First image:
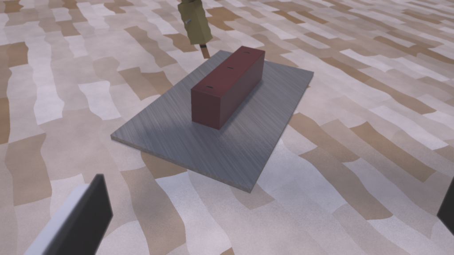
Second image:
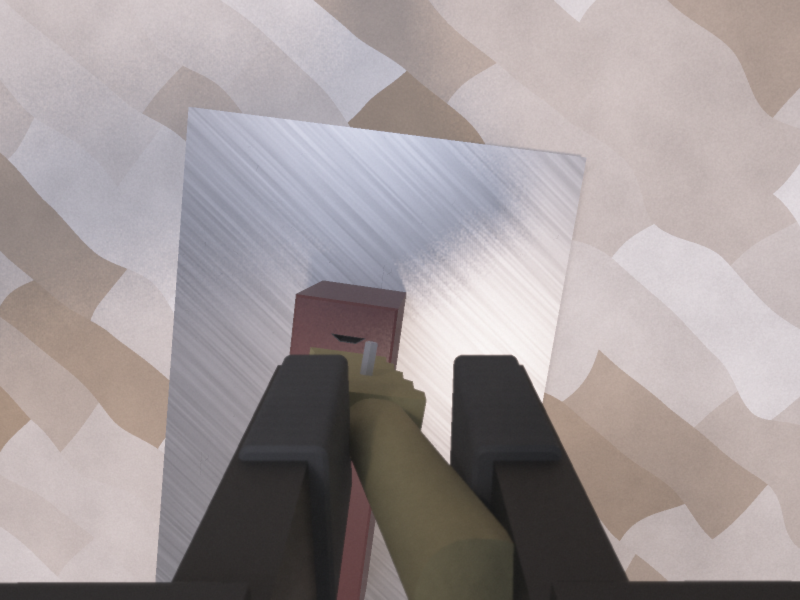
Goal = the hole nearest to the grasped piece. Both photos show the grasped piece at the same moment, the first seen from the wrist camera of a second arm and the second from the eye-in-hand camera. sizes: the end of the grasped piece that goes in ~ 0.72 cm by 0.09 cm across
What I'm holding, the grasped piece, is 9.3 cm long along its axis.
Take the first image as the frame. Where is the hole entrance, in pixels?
(209, 86)
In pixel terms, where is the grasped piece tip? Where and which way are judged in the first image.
(207, 58)
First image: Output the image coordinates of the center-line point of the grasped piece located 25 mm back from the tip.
(198, 31)
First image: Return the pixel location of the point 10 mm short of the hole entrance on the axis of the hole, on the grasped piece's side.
(209, 77)
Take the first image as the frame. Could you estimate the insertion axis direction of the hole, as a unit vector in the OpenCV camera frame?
[-0.05, 0.79, 0.61]
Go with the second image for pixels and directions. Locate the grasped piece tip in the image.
(335, 362)
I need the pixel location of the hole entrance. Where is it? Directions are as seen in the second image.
(348, 339)
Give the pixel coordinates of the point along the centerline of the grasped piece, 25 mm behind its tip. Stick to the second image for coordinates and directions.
(350, 388)
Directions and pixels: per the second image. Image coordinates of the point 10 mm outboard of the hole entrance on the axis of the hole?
(341, 347)
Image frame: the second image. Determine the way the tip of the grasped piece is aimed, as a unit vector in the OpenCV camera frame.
[-0.25, -0.09, 0.96]
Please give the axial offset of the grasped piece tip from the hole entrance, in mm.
28.9
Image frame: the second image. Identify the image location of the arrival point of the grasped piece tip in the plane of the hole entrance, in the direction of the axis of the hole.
(354, 337)
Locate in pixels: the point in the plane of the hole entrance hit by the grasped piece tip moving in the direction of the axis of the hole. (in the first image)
(207, 86)
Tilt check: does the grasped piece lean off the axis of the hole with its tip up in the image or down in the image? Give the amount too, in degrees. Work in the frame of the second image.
3° down
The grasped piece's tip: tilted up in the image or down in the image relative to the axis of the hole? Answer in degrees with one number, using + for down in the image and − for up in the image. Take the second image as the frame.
3
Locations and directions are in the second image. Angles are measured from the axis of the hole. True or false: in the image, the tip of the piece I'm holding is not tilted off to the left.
False
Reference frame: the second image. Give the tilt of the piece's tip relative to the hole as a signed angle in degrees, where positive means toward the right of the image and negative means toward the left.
-18°
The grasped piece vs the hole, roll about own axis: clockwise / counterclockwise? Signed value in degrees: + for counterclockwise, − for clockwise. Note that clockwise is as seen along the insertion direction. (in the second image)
-3
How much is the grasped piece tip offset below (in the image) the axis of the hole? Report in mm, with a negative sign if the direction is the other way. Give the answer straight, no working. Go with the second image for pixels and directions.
-0.5
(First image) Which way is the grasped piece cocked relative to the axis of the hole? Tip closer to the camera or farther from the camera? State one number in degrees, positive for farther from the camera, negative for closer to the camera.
-4
